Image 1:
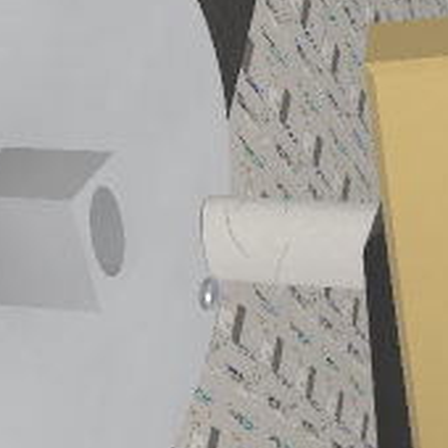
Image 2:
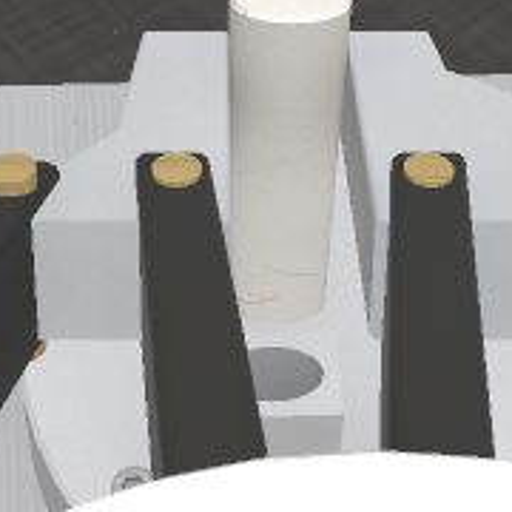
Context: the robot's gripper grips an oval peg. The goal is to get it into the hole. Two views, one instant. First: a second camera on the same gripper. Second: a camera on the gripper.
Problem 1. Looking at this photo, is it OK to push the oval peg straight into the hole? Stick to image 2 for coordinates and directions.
Not yet. Turn the oval peg 2° counterclockwise, as seen from its rear end. Then guide it straight in.
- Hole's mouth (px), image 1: (107, 231)
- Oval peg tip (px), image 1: (211, 237)
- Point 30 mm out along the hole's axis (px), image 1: (310, 244)
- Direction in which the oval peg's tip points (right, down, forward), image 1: [-0.97, -0.01, 0.26]
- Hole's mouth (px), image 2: (271, 373)
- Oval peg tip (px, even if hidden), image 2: (274, 303)
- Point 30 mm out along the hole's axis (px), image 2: (278, 234)
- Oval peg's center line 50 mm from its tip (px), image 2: (289, 24)
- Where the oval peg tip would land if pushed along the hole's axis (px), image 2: (270, 372)
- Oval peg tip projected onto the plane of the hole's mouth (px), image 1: (108, 230)
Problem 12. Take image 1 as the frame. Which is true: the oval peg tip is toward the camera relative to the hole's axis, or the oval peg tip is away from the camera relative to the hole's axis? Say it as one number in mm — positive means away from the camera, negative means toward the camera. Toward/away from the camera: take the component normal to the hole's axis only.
0.2
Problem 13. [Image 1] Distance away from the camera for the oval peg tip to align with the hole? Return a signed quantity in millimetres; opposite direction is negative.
-0.2
